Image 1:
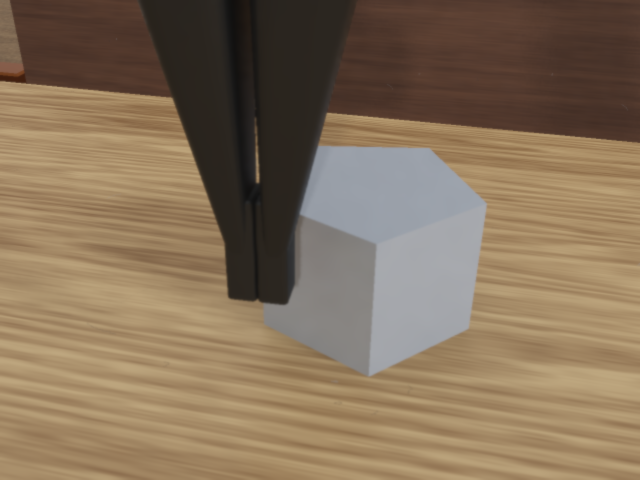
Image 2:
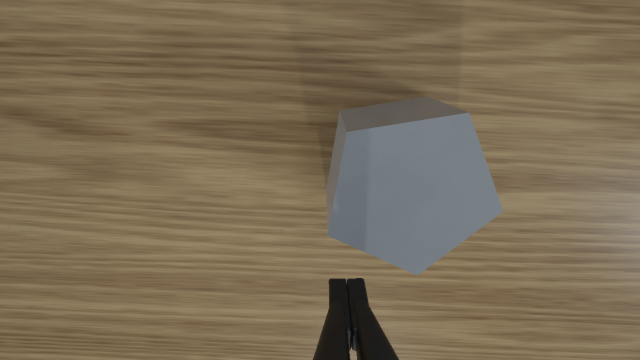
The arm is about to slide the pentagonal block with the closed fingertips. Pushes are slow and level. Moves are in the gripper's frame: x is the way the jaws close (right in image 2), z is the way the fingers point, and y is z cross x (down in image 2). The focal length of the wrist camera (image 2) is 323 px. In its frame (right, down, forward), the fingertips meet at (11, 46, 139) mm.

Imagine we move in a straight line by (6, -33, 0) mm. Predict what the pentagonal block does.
It slides, and turns clockwise by about 10° (seen from above).

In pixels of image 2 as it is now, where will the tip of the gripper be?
(363, 219)
